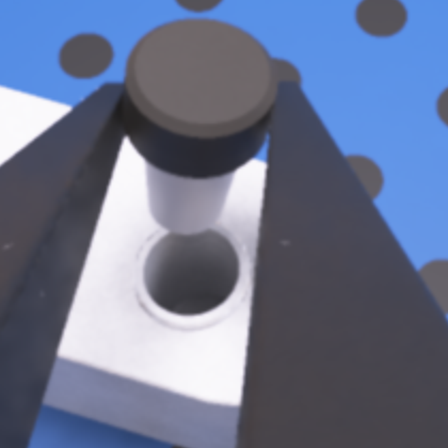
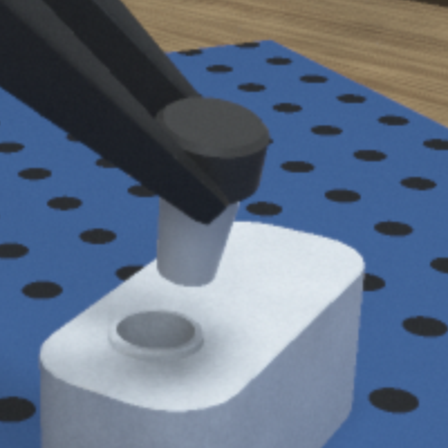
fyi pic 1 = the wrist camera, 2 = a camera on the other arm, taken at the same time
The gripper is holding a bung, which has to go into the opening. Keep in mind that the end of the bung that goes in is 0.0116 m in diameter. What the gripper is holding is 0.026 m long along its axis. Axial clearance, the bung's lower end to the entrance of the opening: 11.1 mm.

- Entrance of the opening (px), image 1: (191, 270)
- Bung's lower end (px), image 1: (185, 201)
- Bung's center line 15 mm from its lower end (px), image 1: (195, 129)
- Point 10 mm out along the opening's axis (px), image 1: (184, 239)
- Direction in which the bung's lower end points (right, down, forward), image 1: [-0.20, 0.62, 0.75]
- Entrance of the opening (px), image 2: (155, 329)
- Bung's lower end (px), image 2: (186, 268)
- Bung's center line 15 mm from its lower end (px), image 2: (201, 186)
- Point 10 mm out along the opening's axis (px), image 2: (156, 272)
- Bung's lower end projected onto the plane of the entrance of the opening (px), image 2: (184, 332)
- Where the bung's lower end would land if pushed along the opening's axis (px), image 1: (193, 237)
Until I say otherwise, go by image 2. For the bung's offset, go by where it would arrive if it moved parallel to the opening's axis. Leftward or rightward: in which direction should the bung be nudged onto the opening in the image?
Leftward
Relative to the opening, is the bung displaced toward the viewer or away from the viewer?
Toward the viewer
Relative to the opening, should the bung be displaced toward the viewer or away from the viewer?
Away from the viewer
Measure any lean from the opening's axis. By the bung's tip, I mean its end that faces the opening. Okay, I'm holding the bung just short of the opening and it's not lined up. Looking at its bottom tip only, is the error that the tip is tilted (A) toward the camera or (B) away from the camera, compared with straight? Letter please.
B
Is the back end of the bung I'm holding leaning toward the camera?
Yes.
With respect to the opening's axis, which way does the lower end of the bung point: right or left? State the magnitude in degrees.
7° left
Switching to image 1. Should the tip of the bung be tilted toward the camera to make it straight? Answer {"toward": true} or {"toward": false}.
{"toward": false}
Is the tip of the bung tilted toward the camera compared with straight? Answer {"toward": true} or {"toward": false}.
{"toward": true}
